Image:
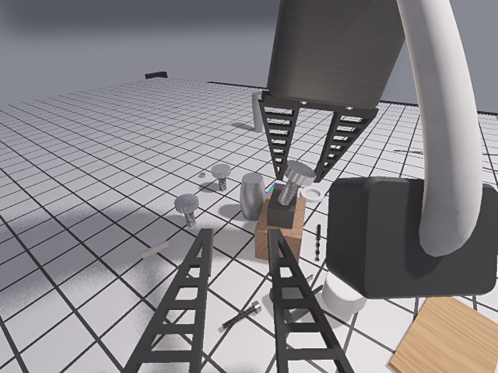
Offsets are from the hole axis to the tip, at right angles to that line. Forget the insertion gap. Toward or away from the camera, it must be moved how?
Away from the camera
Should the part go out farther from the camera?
Yes
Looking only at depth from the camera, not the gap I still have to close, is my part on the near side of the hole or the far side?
It's on the near side.
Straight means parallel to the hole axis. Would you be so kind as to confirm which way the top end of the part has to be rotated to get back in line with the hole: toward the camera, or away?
Toward
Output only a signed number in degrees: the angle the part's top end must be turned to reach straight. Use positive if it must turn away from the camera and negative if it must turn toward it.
-4.7
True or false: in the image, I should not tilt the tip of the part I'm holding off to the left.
True
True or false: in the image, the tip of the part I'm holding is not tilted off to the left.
False
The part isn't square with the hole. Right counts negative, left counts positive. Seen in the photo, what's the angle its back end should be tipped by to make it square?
21.7°
